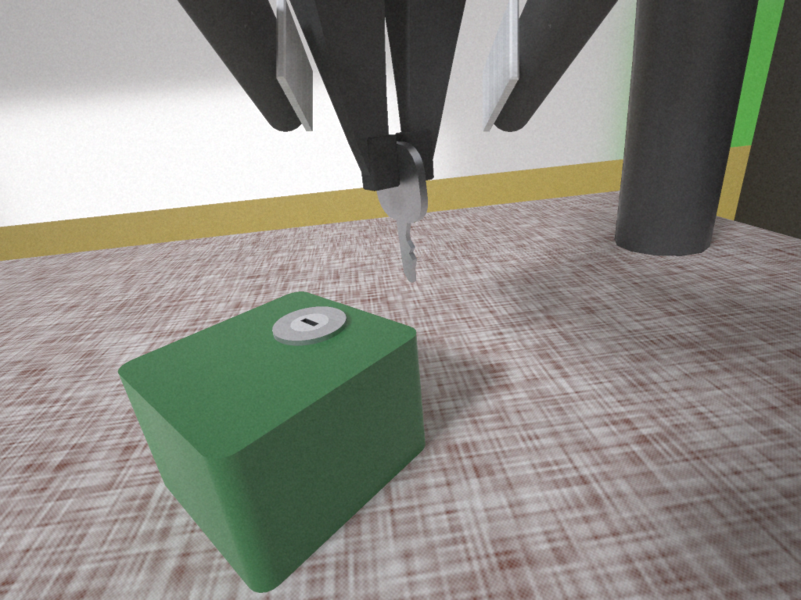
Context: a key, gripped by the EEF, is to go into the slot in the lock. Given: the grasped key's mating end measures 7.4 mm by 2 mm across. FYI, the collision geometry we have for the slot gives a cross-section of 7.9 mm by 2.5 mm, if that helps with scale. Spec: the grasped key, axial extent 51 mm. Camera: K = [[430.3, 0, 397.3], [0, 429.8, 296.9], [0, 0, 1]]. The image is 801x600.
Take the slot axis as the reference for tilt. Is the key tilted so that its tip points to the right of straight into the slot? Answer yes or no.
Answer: yes
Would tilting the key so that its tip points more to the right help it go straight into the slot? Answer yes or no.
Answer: no
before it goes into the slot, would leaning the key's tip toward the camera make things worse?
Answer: no
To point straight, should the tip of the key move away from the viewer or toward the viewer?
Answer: toward
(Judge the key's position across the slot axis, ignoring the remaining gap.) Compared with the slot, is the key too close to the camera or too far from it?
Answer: Too far
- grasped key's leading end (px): (412,281)
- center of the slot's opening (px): (309,322)
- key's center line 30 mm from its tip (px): (402,205)
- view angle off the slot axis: 65 degrees
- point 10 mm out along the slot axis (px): (304,296)
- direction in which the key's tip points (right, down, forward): [0.14, 0.88, 0.45]
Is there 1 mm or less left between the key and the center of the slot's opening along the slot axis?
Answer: no
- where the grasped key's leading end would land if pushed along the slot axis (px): (413,291)
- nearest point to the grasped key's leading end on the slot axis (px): (307,310)
